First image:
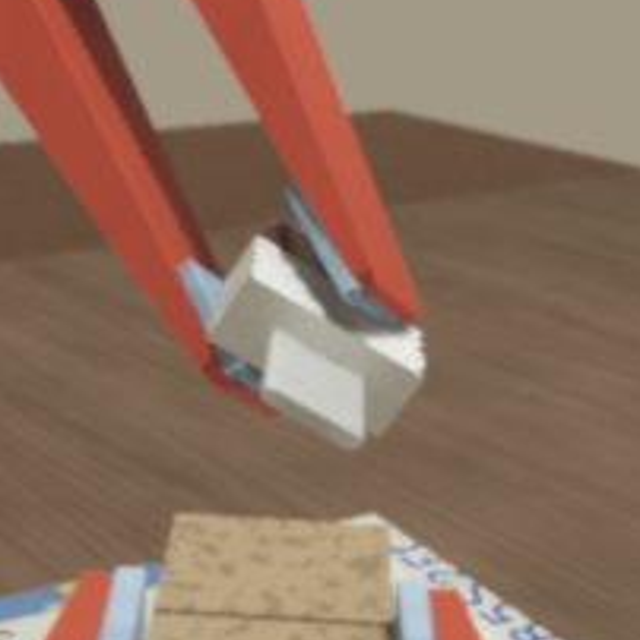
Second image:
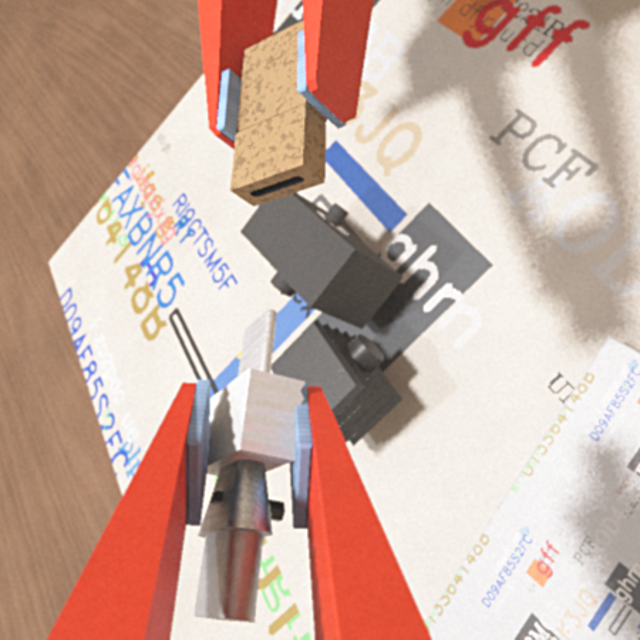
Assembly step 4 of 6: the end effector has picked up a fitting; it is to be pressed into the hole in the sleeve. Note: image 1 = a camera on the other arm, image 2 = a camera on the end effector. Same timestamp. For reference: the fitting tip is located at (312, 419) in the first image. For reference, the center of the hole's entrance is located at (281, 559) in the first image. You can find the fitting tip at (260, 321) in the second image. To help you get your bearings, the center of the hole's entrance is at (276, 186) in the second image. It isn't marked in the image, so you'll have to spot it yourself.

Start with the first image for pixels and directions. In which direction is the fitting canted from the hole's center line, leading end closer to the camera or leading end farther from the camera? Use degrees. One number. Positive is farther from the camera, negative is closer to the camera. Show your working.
Leading end at (312, 419)
30 mm back along its center line: (319, 294)
If it were straight, that would be at (320, 312)
The difference has a component of 18.1 px closer to the camera
At about 7.51 px/mm, that's 18.1 / 7.51 = 2.4 mm
Its tail end leans asin(2.4 / 30) = 5° that way, so its leading end points farther from the camera
Final answer: 5
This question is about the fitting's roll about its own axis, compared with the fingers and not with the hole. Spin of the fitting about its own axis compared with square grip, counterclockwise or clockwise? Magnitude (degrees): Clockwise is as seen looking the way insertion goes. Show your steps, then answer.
Across its leading end, its midline runs from (264, 392) to (358, 445)
Square in the fingers, that would run from (278, 379) to (345, 458)
So it's rolled about 21° clockwise
Final answer: clockwise, 21°
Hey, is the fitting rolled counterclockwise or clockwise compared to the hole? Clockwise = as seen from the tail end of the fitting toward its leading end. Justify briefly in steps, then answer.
Across its leading end, its midline runs from (264, 392) to (358, 445)
Matched to the hole, that would run from (256, 416) to (367, 422)
So it's rolled about 30° counterclockwise
Final answer: counterclockwise
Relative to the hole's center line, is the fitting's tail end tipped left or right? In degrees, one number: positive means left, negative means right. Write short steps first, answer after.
Leading end at (312, 419)
30 mm back along its center line: (319, 294)
If it were straight, that would be at (320, 312)
The difference has a component of 2.0 px left
At about 8.1 px/mm, that's 2.0 / 8.1 = 0.2 mm
Its tail end leans asin(0.2 / 30) = 0° that way
Final answer: 0
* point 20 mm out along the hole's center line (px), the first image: (291, 452)
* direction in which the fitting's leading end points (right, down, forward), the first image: [-0.04, 0.40, -0.92]
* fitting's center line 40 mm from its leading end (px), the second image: (229, 568)
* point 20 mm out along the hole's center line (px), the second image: (270, 278)
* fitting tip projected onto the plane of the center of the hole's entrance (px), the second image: (270, 189)
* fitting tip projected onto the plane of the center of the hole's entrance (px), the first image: (301, 562)
